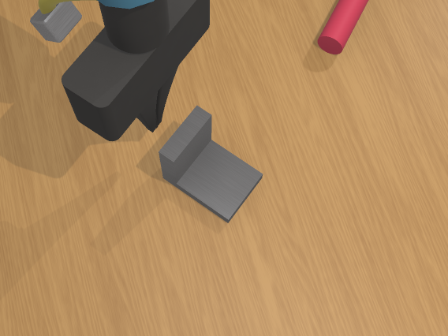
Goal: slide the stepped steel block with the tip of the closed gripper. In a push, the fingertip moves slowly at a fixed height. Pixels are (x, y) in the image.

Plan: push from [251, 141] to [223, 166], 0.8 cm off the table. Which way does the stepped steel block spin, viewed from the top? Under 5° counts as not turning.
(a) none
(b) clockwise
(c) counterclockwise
b
